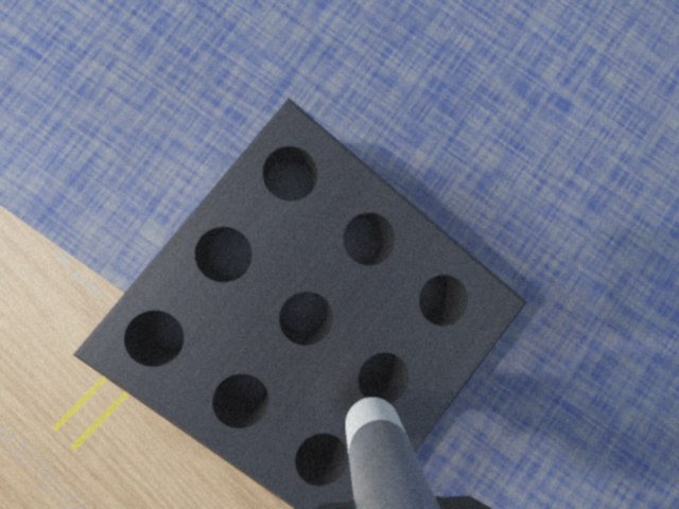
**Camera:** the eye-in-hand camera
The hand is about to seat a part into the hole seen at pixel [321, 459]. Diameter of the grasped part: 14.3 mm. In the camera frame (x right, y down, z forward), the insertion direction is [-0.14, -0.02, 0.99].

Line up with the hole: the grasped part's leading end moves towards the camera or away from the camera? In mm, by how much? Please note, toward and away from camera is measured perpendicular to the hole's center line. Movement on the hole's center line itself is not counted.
Away, 10 mm

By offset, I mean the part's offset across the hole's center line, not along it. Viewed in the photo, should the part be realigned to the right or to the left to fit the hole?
Left

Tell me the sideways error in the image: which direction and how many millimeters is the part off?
Right, 16 mm

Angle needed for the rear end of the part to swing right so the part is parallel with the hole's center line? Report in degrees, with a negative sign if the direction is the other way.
5

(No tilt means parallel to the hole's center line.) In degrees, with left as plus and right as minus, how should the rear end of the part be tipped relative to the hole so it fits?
-5°

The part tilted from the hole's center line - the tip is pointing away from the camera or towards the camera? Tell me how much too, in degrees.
Away, 4°
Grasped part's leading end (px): [372, 423]
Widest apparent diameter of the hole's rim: 55 px
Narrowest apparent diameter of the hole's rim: 51 px
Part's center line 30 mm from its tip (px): [391, 491]
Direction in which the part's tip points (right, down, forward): [-0.03, 0.01, 1.00]
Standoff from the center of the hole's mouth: 9 mm
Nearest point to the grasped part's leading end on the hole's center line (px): [324, 478]
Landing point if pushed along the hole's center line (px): [365, 409]
